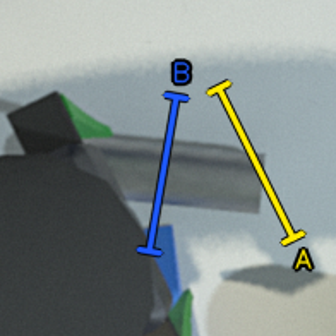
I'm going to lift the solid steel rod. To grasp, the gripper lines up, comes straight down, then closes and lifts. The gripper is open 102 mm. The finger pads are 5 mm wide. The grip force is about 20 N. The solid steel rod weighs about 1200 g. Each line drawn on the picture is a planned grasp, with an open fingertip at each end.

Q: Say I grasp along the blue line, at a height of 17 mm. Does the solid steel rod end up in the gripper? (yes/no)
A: yes
